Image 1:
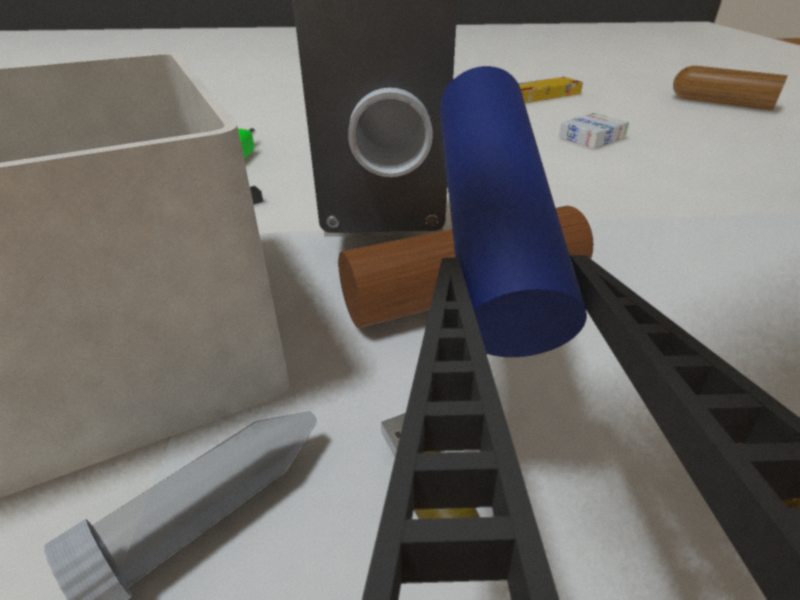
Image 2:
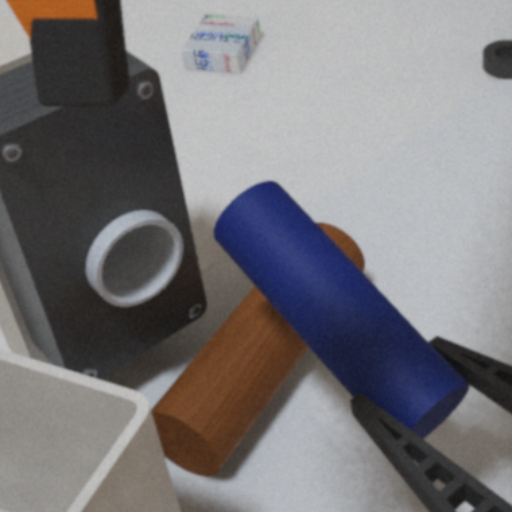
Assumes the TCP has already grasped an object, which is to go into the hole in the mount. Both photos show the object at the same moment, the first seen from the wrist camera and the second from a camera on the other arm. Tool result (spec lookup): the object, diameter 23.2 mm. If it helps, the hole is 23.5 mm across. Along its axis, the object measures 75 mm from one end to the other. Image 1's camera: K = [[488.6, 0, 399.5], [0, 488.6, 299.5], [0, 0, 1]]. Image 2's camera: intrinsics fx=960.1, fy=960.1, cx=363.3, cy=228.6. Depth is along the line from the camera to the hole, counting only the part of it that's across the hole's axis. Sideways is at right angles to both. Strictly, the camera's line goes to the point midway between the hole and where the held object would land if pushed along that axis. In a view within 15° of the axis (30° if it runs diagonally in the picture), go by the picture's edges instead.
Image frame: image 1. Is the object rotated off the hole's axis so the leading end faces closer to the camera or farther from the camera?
Closer

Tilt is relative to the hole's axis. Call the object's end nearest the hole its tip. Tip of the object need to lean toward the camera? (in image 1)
No

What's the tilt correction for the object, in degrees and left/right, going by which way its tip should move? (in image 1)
6° left

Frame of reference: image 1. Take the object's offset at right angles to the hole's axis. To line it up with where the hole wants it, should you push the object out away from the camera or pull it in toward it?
Push out

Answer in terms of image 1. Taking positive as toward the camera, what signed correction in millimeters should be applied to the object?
-6.5 mm

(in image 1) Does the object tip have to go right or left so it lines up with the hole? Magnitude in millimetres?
Left, 28.7 mm

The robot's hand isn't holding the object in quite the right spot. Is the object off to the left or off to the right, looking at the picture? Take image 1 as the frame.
It's off to the right.

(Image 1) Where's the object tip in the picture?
[480, 106]

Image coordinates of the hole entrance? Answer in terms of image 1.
[390, 136]

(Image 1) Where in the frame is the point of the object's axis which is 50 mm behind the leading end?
[505, 231]

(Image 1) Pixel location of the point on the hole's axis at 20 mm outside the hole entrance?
[391, 158]

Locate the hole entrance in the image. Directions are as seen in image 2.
[141, 263]

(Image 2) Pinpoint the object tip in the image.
[248, 213]

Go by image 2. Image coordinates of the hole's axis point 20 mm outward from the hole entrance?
[181, 299]

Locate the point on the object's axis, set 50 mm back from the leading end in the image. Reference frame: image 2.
[366, 343]

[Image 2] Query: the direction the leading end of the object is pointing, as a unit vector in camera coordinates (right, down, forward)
[-0.64, -0.67, 0.37]

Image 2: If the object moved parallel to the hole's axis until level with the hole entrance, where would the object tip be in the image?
[208, 182]

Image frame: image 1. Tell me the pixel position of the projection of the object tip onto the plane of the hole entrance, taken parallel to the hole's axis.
[471, 89]

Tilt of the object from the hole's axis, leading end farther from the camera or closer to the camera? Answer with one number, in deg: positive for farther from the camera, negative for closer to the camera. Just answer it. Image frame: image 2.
-14

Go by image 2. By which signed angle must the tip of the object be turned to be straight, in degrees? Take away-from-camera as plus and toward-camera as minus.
+14°
